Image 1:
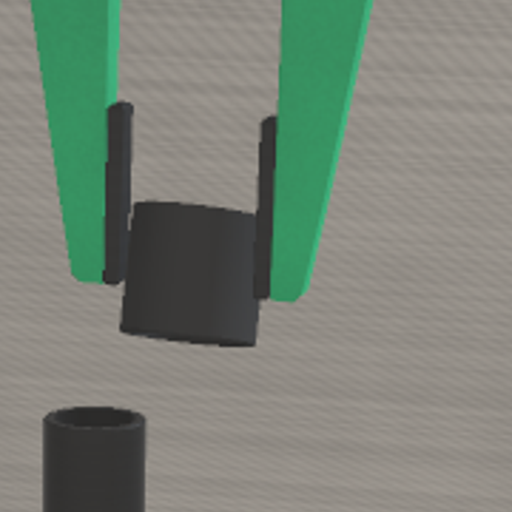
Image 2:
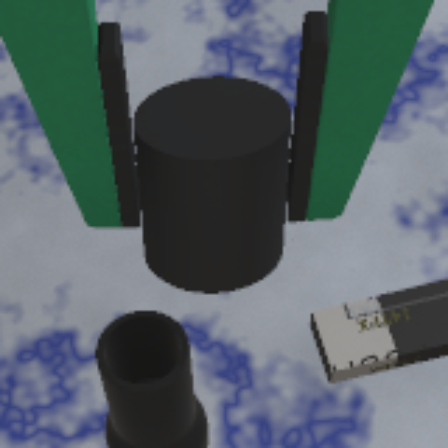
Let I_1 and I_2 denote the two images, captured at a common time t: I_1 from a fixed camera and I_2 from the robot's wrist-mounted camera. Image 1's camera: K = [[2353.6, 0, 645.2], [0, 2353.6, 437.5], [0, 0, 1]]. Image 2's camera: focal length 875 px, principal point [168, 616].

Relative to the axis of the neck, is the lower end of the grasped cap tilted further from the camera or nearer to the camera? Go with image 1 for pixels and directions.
Nearer

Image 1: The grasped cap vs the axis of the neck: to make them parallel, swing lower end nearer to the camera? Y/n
No

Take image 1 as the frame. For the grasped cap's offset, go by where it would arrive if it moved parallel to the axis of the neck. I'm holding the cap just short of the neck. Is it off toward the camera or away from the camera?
It's off away from the camera.
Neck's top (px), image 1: [95, 417]
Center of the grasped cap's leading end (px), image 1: [187, 339]
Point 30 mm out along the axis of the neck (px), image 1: [97, 196]
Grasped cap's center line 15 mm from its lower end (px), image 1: [199, 230]
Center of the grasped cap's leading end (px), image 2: [213, 250]
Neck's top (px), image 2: [142, 349]
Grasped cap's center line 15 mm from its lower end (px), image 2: [212, 137]
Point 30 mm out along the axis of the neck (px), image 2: [114, 188]
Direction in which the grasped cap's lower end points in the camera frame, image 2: [0.05, 0.55, 0.84]
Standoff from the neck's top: 10.0 mm
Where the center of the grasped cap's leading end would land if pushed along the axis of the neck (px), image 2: [215, 299]
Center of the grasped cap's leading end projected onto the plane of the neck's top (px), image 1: [186, 410]

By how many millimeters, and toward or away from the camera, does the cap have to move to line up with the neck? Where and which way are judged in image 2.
6.9 mm toward the camera.

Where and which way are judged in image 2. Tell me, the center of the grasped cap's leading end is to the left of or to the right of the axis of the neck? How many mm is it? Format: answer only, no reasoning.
Right, 11.1 mm

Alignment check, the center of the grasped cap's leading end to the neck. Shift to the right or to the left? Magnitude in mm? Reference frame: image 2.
Left, 11.1 mm
